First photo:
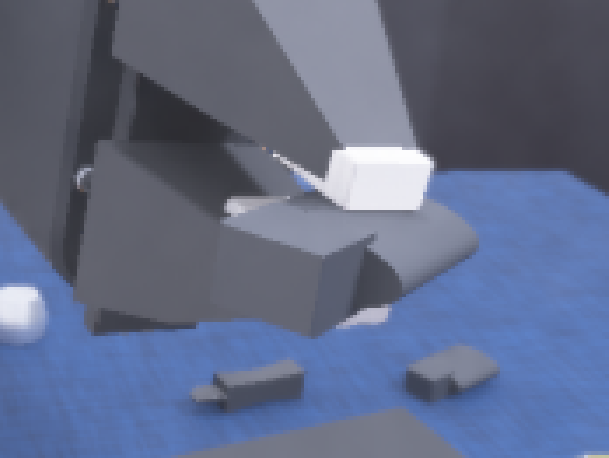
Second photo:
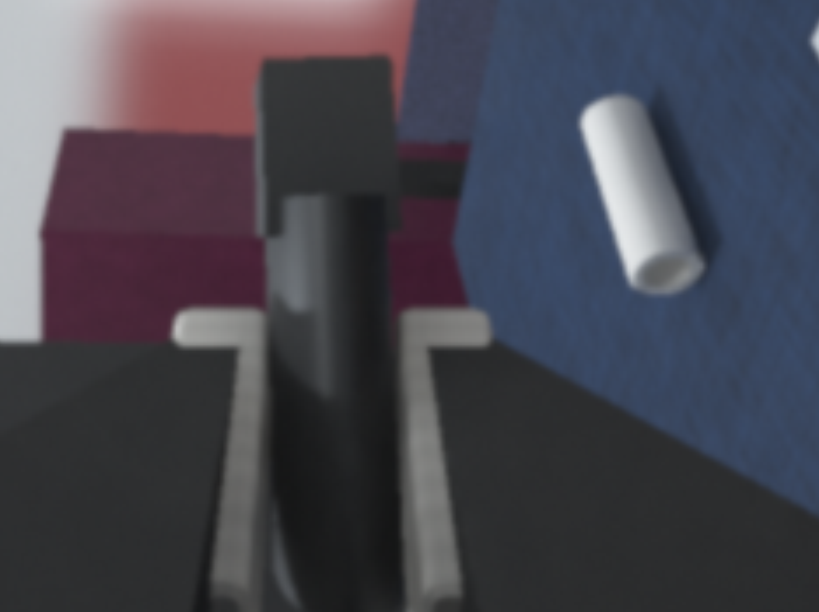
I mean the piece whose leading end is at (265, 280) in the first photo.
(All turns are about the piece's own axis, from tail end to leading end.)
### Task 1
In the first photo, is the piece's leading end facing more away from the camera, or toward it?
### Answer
toward

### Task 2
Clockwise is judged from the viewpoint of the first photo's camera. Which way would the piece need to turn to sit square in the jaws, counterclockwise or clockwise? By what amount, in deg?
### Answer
clockwise, 5°
